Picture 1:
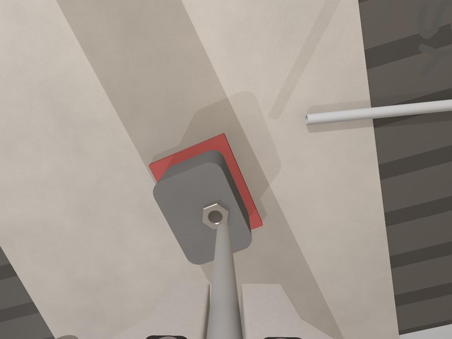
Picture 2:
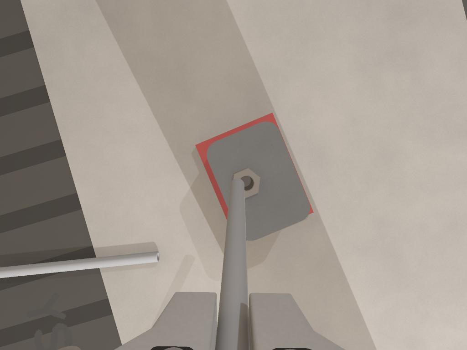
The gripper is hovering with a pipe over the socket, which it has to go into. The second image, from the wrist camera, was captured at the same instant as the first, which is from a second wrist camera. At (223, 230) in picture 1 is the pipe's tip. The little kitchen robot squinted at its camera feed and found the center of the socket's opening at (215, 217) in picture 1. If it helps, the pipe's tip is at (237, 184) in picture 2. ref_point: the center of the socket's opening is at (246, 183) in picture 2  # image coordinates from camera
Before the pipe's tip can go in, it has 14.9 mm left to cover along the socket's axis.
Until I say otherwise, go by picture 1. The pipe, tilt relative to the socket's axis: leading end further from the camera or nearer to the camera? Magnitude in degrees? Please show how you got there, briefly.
If it were straight, the pipe would be seen about 30° from end-on
It's seen about 12° from end-on
Its rear end leans 30 - 12 = 18° nearer to the camera, so its leading end points further from the camera
Answer: 18 deg further
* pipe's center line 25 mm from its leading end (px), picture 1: (223, 242)
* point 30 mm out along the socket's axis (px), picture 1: (212, 246)
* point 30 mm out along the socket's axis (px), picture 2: (249, 187)
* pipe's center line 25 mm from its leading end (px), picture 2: (236, 206)
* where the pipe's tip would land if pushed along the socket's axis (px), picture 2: (237, 183)
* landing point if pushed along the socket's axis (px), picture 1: (223, 217)

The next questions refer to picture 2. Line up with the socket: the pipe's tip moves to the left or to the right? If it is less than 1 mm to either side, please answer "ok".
right

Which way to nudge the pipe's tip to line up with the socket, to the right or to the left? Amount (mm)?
5.1 mm right
